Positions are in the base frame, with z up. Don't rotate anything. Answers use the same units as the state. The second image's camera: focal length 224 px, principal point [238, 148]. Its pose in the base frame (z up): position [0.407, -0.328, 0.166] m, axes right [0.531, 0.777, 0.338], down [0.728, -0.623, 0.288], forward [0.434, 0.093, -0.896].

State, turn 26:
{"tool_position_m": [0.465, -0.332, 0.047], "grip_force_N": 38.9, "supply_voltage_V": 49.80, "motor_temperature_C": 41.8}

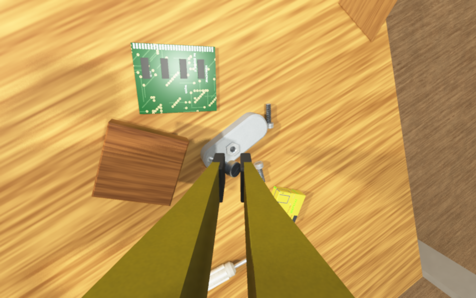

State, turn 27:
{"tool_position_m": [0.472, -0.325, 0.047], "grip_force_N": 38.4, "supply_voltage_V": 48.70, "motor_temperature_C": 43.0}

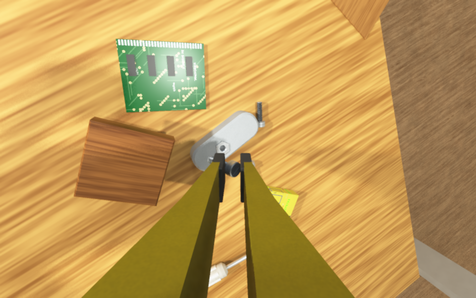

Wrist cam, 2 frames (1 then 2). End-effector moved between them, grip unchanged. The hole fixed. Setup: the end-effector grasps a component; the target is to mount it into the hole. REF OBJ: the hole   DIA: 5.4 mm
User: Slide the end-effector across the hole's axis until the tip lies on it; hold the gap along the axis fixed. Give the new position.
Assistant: [0.490, -0.312, 0.047]
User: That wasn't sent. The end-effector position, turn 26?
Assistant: [0.465, -0.332, 0.047]
